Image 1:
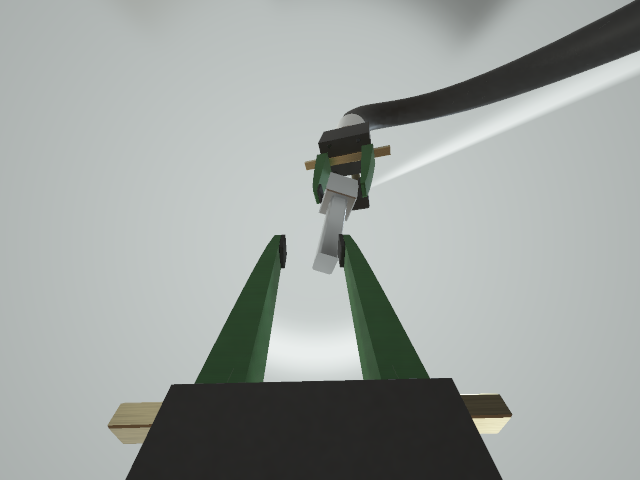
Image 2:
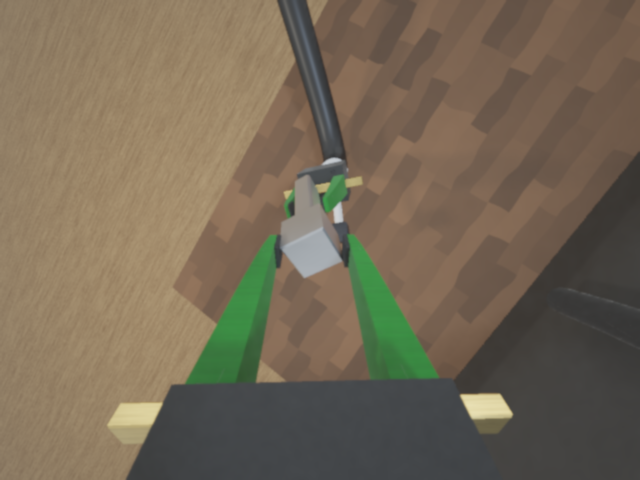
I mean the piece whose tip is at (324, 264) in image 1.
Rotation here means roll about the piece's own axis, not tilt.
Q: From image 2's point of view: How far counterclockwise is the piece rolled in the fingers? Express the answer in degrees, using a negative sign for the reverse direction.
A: 28
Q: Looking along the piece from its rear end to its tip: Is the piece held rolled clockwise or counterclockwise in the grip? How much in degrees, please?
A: 28° counterclockwise
